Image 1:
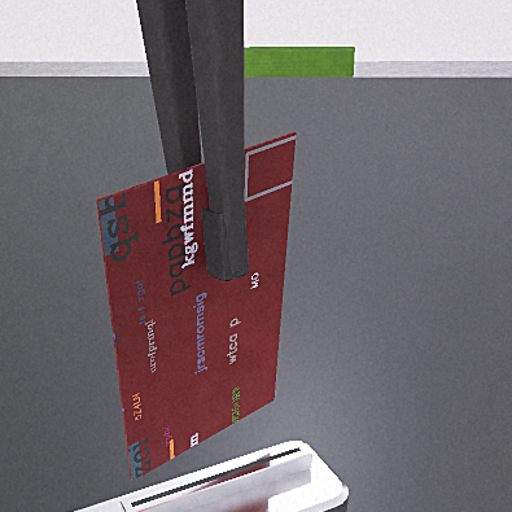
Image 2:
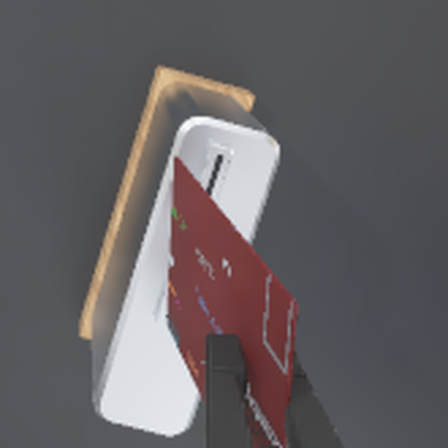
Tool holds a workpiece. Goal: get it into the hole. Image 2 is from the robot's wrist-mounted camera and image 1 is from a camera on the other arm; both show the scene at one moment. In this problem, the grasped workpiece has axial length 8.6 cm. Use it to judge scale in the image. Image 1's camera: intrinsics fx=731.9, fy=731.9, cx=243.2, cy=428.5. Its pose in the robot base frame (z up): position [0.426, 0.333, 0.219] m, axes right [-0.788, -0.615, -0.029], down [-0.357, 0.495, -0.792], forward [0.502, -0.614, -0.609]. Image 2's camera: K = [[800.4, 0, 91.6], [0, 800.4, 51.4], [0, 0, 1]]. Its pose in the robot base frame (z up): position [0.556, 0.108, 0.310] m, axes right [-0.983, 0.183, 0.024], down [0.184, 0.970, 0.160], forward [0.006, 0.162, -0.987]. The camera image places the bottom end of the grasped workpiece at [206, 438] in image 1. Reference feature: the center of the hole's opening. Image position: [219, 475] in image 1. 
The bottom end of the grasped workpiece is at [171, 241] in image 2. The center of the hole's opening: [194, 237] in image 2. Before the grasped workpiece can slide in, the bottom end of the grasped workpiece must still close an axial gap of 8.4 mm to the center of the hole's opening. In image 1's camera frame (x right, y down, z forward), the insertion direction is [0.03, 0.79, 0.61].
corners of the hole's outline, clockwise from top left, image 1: [131, 502], [297, 447], [300, 451], [133, 506]
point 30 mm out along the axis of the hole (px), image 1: [213, 393]
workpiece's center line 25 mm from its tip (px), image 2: [195, 281]
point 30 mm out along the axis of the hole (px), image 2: [210, 280]
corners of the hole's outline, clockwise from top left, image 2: [217, 155], [223, 156], [171, 317], [165, 315]
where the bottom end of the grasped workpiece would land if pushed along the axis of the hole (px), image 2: [168, 230]
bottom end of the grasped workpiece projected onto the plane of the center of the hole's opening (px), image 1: [208, 459]
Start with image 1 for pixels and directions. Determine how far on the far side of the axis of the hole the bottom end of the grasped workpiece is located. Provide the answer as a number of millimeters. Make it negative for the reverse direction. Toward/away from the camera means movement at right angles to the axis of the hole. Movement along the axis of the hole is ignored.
+7.9
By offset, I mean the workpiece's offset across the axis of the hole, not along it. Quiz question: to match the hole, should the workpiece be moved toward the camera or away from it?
Toward it
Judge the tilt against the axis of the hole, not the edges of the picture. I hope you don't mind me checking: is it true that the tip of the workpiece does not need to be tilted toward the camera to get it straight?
No
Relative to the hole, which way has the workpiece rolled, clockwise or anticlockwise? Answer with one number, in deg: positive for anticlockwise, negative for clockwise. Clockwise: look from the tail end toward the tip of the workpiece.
+15
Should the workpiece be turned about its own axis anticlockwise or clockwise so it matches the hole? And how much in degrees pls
15° clockwise
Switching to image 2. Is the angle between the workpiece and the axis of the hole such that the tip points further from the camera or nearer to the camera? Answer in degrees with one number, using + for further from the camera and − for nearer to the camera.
-5
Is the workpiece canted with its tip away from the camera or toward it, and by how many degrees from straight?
Tip toward the camera, 5°
